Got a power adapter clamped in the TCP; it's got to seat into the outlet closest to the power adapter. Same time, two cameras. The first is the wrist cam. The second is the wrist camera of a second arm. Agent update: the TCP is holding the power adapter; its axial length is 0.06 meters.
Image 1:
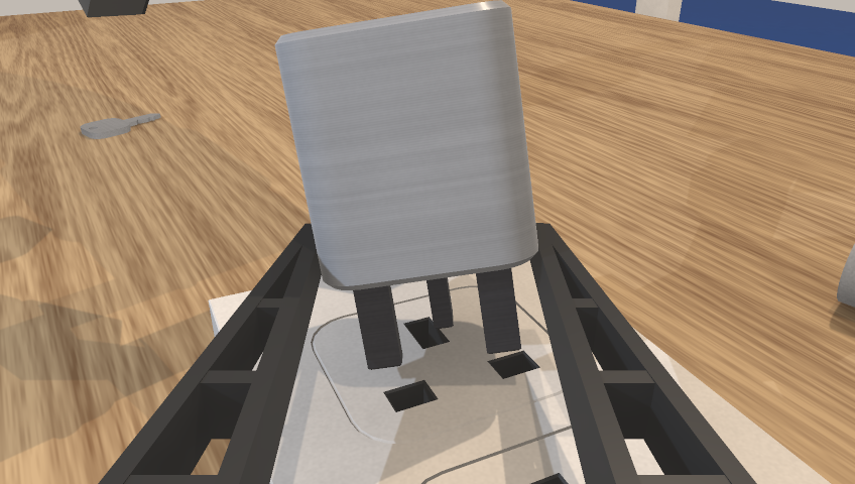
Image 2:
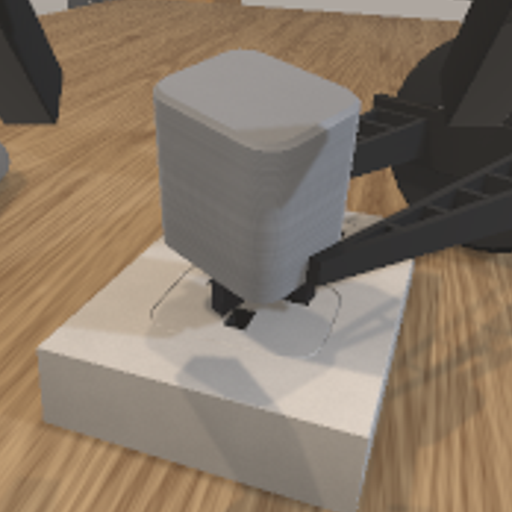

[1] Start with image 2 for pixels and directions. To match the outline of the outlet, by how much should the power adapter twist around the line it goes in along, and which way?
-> Anticlockwise, 25°.
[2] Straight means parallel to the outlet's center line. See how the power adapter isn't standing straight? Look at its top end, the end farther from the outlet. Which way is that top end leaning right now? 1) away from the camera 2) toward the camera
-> 2
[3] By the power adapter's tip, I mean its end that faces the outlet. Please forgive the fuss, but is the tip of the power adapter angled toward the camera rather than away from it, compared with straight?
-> No
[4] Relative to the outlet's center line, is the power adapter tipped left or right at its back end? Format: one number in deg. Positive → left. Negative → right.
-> 1
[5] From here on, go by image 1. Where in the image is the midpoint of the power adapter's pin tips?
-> (444, 336)
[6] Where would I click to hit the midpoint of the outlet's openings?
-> (441, 352)
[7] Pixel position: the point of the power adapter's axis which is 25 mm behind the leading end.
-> (425, 214)
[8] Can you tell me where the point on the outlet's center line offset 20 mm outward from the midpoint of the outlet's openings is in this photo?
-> (442, 265)
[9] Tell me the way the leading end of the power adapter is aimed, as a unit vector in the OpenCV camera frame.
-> [0.15, 0.95, 0.27]
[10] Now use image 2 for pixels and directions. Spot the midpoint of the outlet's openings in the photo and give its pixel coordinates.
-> (248, 305)
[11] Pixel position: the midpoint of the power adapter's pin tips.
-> (247, 293)
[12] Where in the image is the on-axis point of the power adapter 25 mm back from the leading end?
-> (250, 220)
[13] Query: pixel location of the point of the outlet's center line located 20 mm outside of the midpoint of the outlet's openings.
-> (253, 239)
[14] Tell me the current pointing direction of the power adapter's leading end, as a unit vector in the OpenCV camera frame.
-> [-0.01, 0.76, 0.65]
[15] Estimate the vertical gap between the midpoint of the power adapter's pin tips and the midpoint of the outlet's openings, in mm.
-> 3.7
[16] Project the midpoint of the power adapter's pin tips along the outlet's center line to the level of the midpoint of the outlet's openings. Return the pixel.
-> (247, 304)
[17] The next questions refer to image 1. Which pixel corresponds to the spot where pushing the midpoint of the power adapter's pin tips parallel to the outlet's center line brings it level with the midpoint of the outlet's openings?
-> (444, 351)
